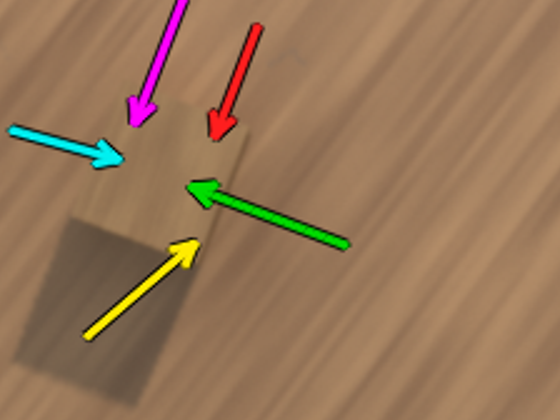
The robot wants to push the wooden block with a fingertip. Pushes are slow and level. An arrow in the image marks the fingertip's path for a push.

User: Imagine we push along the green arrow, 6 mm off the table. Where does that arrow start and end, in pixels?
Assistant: From [344, 245] to [192, 187]

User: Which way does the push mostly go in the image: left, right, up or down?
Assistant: left

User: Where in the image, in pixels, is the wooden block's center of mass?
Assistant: [162, 174]

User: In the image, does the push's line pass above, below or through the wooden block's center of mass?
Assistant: Through it

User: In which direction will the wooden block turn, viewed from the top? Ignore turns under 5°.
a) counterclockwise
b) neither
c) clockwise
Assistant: b
